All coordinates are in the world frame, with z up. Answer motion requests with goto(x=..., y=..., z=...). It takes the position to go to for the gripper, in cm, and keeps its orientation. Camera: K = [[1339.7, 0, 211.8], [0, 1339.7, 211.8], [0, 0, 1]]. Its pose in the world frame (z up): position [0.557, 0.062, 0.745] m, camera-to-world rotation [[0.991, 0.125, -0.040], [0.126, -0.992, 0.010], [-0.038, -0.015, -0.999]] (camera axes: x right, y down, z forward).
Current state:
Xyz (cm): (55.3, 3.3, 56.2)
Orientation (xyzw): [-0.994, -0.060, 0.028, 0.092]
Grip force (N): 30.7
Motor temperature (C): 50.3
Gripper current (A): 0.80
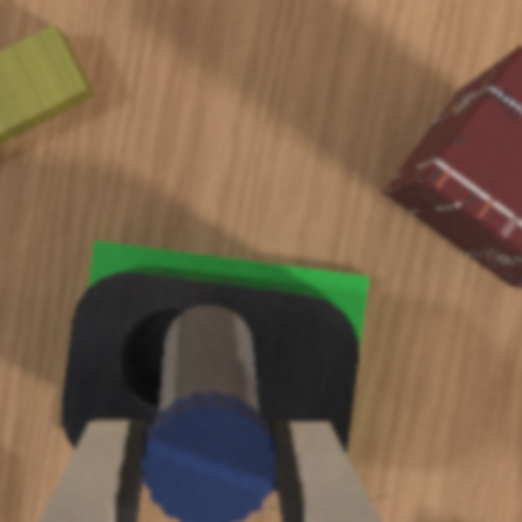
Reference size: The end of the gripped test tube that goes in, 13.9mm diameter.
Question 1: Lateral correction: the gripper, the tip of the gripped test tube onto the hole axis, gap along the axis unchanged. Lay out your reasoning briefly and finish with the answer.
Now at (55.3, 3.3, 56.2)
Move by (-0.7, -0.6, 0.0)
x: 55.3 - 0.7 = 54.6
y: 3.3 - 0.6 = 2.7
z: 56.2 + 0.0 = 56.2
Answer: goto(x=54.6, y=2.7, z=56.2)
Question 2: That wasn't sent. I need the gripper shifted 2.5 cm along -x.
goto(x=52.8, y=3.3, z=56.2)
